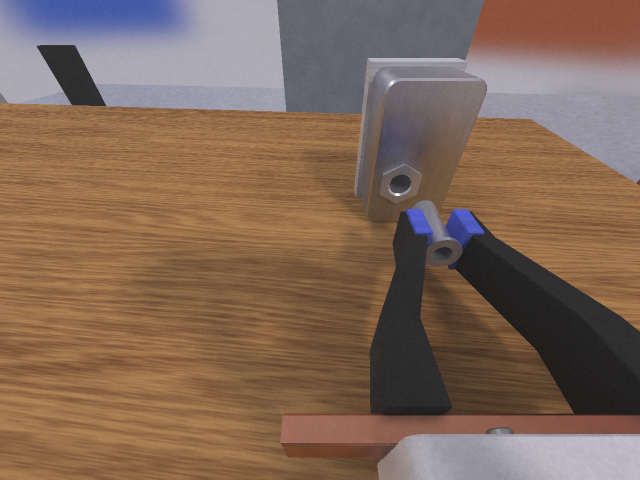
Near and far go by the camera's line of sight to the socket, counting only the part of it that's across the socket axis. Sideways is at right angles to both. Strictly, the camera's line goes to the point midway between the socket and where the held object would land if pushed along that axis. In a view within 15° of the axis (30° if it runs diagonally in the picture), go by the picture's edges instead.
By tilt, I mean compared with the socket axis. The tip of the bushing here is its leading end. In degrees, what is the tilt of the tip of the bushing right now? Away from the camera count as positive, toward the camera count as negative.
+3°

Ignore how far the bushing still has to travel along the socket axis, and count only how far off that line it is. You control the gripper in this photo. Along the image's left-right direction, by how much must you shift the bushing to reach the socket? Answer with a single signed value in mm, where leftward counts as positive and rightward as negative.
+4.9 mm

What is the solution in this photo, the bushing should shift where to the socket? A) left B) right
A

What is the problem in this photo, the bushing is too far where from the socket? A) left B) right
B

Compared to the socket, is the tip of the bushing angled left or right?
Right.

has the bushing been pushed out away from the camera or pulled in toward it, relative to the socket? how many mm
pushed out away from the camera, 6.4 mm
